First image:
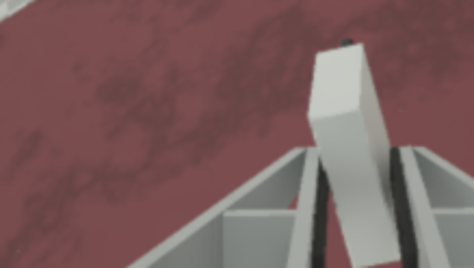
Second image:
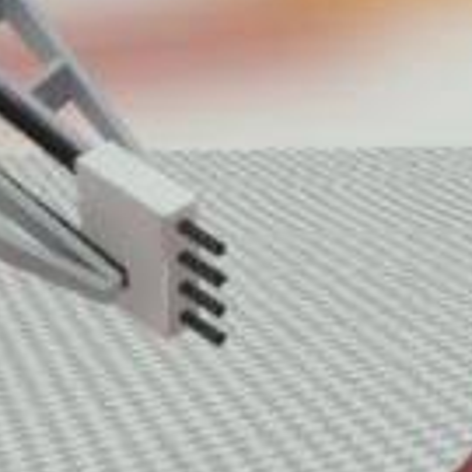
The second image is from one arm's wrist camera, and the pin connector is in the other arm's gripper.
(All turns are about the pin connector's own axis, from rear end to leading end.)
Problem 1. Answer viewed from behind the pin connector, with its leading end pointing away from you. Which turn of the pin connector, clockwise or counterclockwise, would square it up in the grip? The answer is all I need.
clockwise

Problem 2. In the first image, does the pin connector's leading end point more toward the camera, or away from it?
away
